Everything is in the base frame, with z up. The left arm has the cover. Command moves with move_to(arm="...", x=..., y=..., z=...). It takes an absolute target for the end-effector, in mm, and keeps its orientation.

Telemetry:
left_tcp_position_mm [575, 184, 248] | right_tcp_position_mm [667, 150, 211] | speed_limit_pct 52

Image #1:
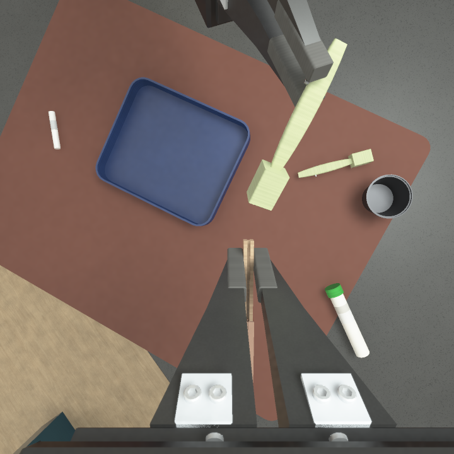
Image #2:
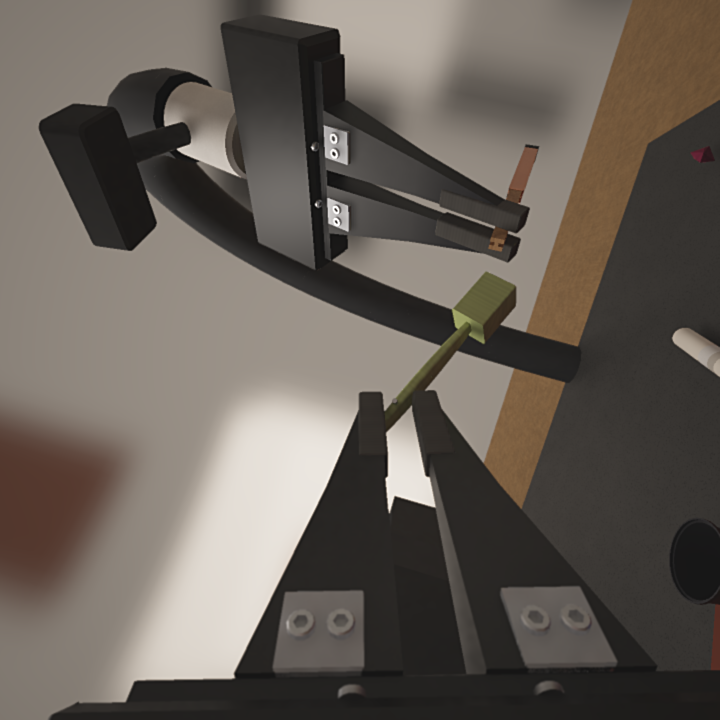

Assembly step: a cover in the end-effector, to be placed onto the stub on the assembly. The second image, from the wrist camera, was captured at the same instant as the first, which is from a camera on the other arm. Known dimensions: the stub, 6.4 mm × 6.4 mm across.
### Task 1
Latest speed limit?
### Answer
52%
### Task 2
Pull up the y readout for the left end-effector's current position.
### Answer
184 mm
